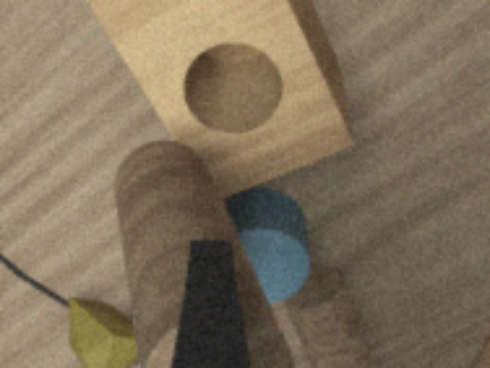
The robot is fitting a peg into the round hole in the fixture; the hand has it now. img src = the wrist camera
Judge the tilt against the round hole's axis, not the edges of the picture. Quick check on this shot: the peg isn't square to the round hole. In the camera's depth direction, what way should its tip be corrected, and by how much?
Toward the camera, 15.1°
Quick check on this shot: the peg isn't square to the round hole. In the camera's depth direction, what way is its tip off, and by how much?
Away from the camera, 15.1°
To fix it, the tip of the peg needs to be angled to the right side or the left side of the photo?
It needs to be angled to the right side.
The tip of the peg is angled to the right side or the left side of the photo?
It is angled to the left side.
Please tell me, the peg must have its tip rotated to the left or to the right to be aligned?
To the right.
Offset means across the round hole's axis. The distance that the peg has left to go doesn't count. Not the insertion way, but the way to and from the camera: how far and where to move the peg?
16.9 mm closer to the camera
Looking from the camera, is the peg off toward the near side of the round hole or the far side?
Far side
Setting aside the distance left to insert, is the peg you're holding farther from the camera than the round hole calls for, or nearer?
Farther
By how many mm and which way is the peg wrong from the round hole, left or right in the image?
17.6 mm left
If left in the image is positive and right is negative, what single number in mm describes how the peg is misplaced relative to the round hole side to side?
+17.6 mm
